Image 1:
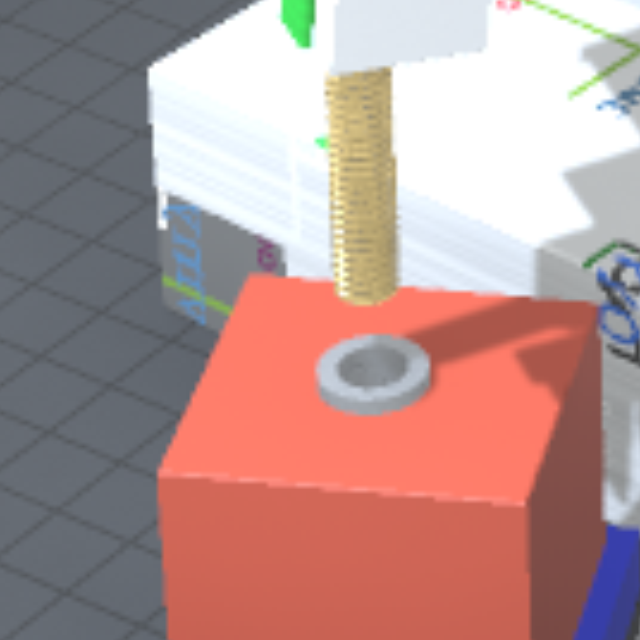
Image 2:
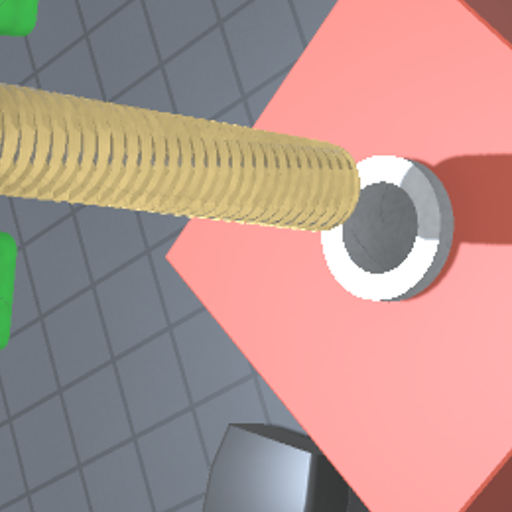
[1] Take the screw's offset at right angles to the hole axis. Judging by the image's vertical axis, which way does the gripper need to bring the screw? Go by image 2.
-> Down
